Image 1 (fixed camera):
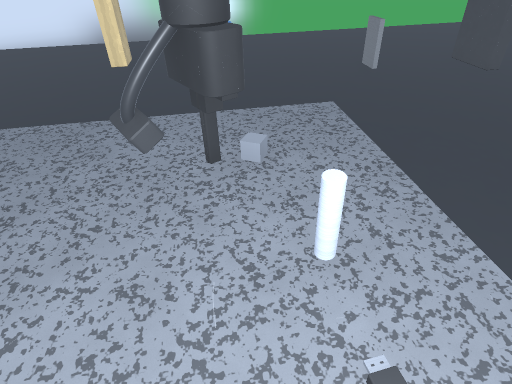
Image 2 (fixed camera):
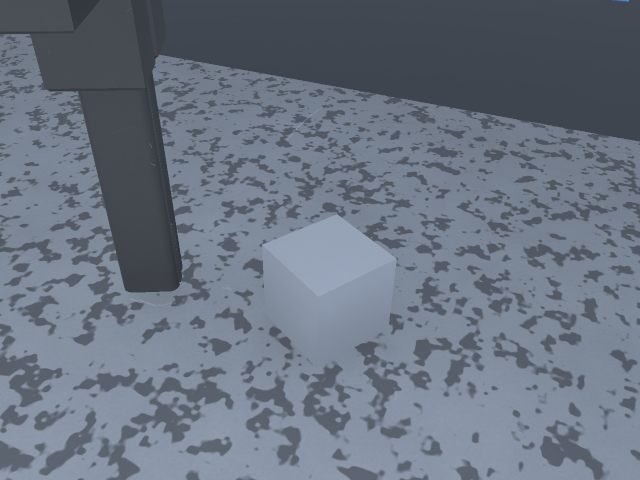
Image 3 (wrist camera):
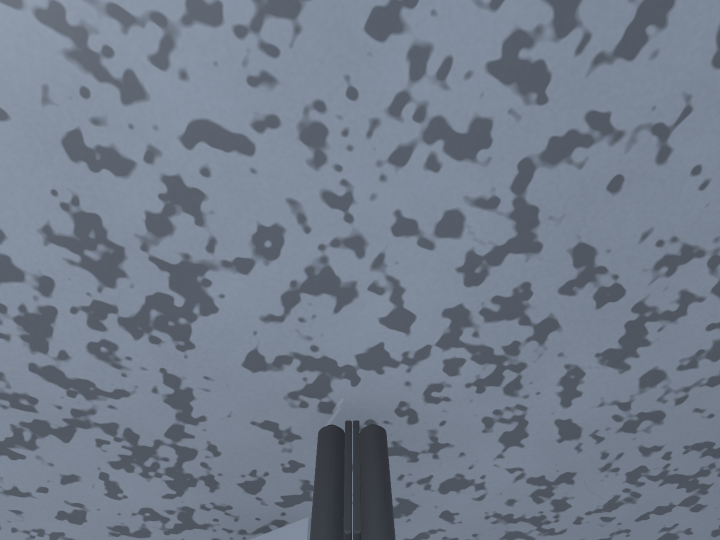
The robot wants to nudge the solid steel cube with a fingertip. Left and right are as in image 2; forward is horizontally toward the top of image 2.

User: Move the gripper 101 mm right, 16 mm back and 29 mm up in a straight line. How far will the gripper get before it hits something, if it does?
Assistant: About 28 mm
